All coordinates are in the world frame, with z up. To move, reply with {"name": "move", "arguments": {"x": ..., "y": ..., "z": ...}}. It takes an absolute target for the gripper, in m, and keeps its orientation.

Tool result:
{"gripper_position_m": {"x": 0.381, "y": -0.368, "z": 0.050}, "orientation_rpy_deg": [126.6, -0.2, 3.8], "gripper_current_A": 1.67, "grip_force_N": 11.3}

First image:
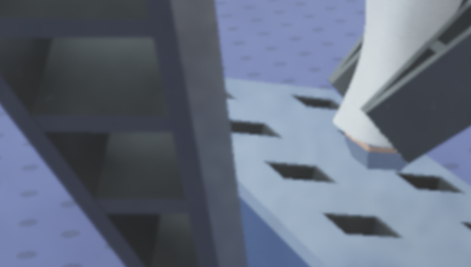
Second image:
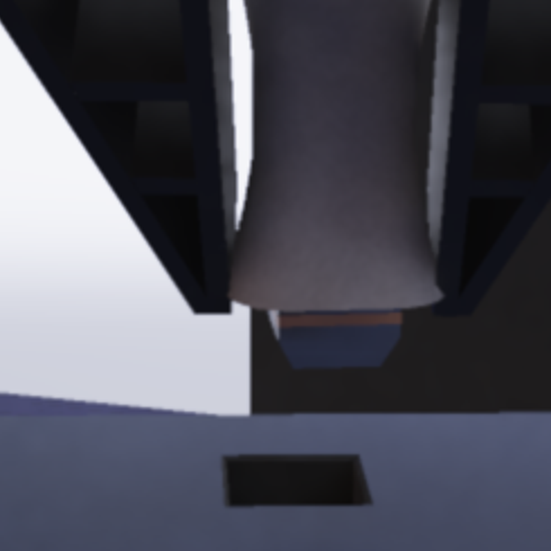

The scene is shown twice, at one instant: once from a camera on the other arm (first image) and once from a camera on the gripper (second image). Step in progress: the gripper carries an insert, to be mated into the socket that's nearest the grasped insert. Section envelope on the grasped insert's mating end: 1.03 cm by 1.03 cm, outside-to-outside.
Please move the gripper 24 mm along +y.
{"name": "move", "arguments": {"x": 0.381, "y": -0.344, "z": 0.050}}
